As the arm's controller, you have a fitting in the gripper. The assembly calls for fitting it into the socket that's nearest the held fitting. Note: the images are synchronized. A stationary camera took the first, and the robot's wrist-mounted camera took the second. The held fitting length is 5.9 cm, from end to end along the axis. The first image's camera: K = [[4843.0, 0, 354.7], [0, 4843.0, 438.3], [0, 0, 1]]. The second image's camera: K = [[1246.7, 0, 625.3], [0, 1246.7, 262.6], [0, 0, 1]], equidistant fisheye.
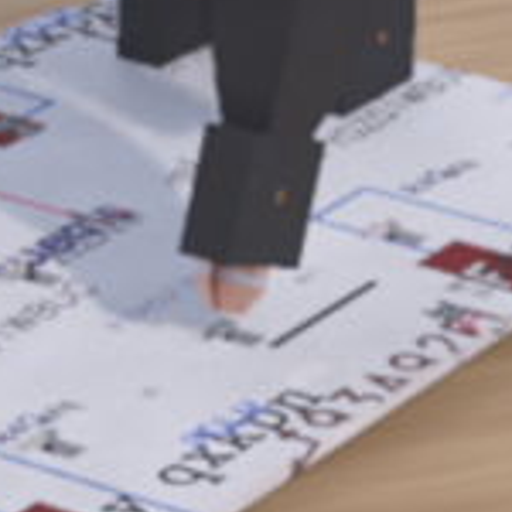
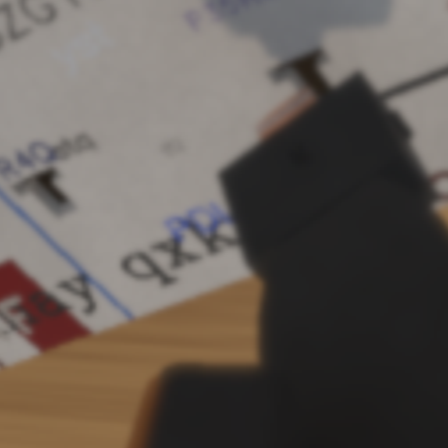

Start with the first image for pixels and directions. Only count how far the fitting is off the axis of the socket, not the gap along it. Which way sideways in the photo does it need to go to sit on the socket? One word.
right
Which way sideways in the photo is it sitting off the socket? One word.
left
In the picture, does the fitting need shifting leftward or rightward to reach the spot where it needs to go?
It needs shifting rightward.
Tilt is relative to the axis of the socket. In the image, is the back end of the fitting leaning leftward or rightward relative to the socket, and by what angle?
Rightward, 11°
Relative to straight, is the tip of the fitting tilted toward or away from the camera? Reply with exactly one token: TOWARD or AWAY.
TOWARD
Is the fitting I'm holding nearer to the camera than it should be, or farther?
It's nearer than it should be.
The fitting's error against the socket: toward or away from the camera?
Toward
